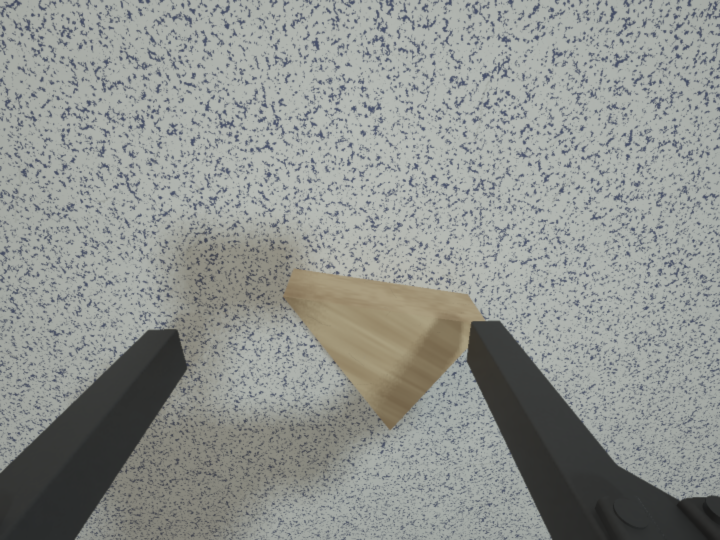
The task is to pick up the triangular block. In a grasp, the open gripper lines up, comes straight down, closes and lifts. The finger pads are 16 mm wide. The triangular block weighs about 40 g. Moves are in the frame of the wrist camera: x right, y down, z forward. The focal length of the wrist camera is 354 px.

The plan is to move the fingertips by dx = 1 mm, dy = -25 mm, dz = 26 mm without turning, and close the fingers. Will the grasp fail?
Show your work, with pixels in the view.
Open fingertips: (218, 273) and (452, 268)
Their height above the table: 13 mm
Way in: clear.
The fingers overlap it by 14 mm from their tips.
They meet a corner or a slope.
That's too steep for friction to hold.
Answer: Yes.

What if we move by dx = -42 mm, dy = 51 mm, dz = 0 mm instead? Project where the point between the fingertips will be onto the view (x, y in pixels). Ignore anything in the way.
(200, 498)

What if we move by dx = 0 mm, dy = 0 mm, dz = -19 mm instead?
(320, 360)

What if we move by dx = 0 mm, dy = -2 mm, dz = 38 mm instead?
(334, 323)

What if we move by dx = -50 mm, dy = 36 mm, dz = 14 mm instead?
(196, 435)

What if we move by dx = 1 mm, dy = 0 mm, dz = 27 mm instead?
(335, 331)

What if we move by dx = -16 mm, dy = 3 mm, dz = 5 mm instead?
(283, 350)
